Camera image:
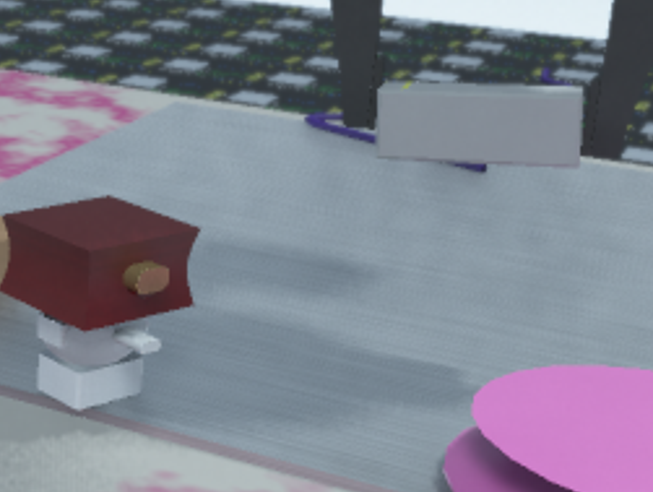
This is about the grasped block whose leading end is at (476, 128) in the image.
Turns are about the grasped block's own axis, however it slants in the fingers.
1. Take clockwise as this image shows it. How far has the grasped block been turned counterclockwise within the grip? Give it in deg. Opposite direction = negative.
+5

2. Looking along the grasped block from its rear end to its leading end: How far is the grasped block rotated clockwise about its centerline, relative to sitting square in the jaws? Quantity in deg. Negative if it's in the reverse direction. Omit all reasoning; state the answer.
+5

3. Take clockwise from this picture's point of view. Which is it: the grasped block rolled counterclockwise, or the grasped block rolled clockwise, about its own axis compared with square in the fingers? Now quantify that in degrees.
5° counterclockwise

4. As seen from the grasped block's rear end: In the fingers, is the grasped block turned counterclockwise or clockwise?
clockwise
